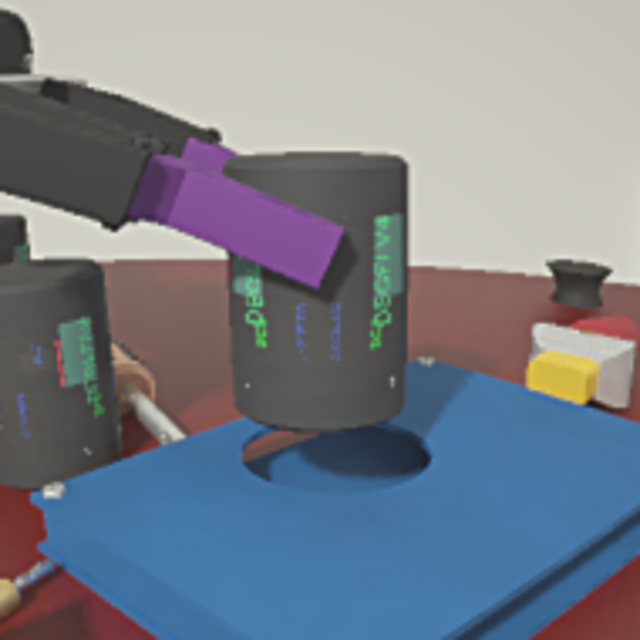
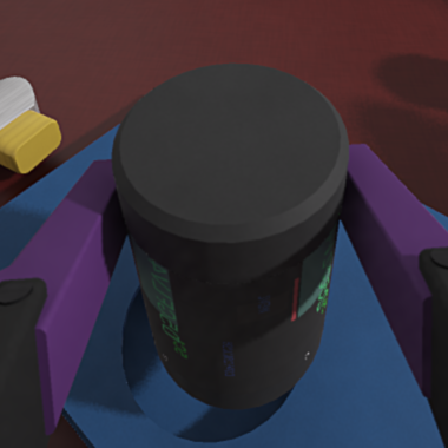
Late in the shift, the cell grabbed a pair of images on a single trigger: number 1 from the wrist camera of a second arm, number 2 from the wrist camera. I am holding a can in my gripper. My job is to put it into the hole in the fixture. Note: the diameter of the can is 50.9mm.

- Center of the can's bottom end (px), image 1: x=319, y=405
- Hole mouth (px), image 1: x=336, y=451
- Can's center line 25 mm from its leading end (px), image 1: x=318, y=324
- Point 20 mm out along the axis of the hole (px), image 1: x=335, y=390
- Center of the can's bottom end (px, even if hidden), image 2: x=238, y=306
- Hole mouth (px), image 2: x=215, y=322
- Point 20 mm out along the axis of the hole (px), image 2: x=213, y=289
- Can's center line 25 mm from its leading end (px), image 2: x=236, y=258
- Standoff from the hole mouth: 17.8 mm
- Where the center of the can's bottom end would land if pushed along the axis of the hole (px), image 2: x=238, y=335
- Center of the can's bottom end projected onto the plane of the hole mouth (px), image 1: x=319, y=460
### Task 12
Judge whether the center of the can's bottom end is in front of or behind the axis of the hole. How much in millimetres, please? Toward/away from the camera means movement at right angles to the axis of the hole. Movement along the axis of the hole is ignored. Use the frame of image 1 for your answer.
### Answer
7.1 mm in front
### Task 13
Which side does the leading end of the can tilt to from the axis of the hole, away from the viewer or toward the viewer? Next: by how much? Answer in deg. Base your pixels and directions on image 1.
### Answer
1° toward
